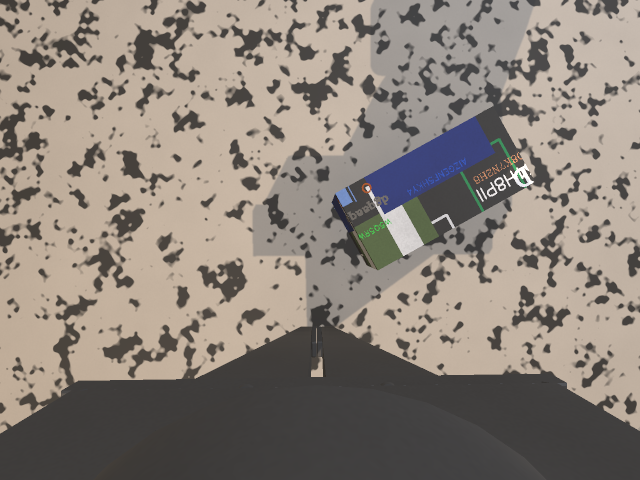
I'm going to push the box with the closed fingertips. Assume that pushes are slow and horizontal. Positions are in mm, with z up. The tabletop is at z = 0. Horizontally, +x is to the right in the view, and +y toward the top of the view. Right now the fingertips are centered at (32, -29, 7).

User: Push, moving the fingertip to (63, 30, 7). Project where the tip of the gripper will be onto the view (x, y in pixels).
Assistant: (376, 217)

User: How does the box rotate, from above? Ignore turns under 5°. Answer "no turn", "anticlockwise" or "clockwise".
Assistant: clockwise

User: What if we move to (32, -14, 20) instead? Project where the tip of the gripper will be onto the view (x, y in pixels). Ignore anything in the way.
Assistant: (316, 310)
